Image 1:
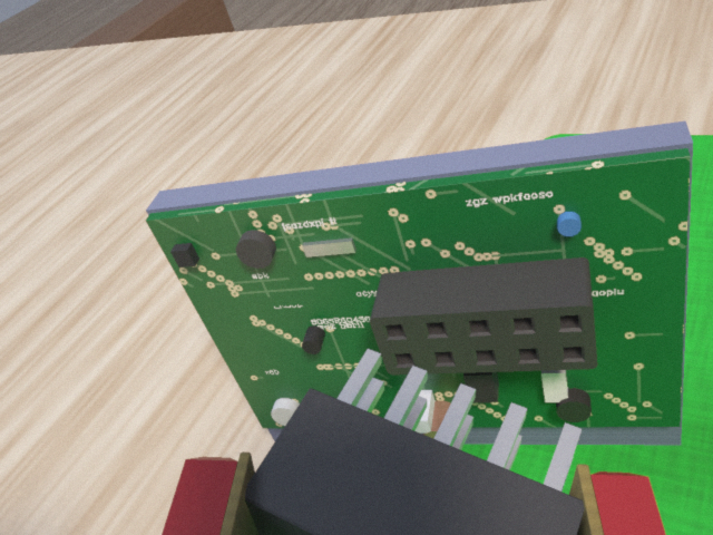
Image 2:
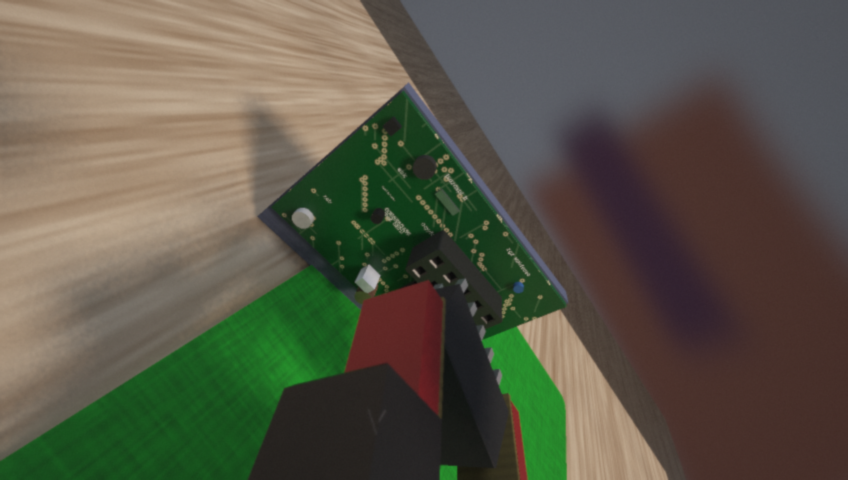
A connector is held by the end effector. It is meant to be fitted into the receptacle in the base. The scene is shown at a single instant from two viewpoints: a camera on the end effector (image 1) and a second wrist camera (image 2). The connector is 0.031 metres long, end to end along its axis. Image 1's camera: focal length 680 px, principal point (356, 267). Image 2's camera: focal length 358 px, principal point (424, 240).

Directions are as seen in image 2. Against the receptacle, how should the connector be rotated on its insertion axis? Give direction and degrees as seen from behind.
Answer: Anticlockwise 13°
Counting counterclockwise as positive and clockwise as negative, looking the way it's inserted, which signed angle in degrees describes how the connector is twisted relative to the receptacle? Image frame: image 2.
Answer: -13°
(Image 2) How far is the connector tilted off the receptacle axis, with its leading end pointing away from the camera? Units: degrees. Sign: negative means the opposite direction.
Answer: 12
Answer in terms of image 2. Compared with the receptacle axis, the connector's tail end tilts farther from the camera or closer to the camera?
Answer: closer
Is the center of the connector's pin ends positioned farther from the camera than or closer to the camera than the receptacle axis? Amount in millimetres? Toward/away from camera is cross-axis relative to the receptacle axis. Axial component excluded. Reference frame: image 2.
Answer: 5 mm closer
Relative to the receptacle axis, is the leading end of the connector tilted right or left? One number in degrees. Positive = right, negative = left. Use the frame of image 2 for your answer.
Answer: 13
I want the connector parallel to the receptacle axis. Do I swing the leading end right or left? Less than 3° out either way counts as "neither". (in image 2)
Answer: left
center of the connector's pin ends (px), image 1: (466, 404)
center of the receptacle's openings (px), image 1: (481, 343)
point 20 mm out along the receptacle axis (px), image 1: (474, 432)
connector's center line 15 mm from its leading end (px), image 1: (428, 486)
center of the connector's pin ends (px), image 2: (468, 330)
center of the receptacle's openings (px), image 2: (455, 295)
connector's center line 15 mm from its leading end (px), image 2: (454, 359)
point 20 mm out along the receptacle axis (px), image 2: (449, 337)
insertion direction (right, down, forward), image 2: [0.17, -0.55, 0.82]
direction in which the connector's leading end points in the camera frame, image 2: [0.38, -0.32, 0.87]
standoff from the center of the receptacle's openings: 21 mm
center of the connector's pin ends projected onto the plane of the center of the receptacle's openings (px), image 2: (472, 287)
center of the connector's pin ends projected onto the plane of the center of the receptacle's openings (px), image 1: (475, 313)
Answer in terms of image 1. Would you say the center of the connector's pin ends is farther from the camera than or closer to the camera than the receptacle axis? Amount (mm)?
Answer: 8 mm closer
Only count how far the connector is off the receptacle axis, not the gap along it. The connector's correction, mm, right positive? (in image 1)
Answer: 2 mm
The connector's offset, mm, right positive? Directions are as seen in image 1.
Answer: -2 mm
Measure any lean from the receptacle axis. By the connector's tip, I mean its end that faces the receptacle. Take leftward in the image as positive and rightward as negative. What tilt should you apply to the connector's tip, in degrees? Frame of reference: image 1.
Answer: 17°
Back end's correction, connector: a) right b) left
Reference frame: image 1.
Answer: a
